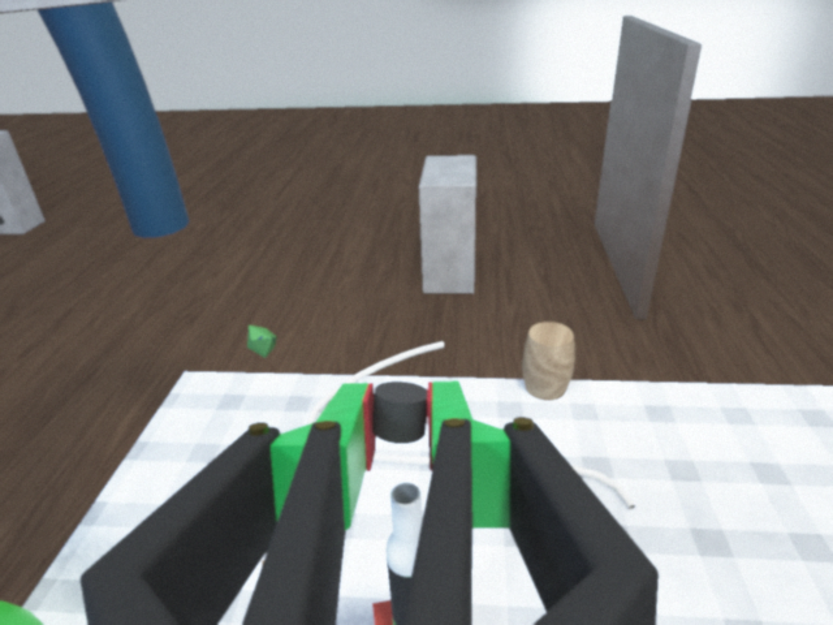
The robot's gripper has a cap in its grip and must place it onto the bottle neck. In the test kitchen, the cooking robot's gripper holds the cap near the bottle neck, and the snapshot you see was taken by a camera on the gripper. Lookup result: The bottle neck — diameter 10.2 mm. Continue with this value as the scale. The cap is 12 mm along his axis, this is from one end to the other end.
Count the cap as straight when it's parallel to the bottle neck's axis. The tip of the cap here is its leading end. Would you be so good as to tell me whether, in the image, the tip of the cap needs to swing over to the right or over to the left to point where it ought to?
It needs to swing 8° over to the right.
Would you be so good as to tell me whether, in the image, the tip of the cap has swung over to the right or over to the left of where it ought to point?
It has swung 8° over to the left.
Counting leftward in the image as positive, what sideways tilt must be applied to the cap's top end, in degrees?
8°
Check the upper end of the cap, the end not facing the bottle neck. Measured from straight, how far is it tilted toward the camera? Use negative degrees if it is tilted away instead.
-17°
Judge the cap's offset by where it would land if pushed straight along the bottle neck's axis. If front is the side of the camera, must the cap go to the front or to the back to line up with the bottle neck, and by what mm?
To the back, 4 mm.
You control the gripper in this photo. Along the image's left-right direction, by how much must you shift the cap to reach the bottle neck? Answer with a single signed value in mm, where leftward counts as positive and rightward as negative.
-1 mm
